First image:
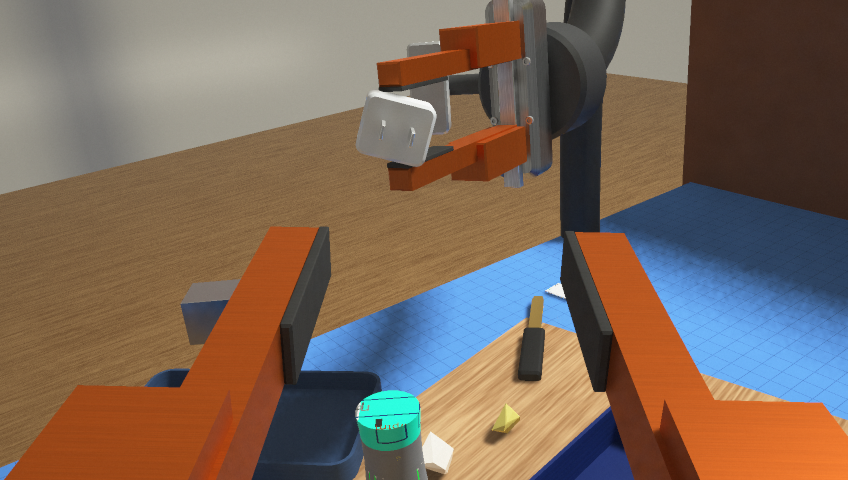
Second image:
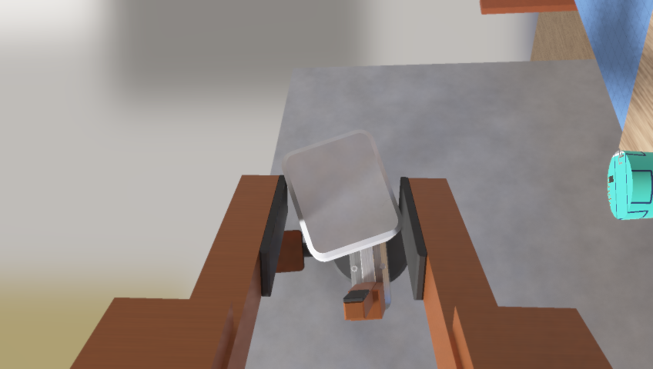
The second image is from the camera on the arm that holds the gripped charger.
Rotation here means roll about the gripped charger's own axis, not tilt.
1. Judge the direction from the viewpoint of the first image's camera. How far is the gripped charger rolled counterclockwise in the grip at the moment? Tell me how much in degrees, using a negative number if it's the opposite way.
-20
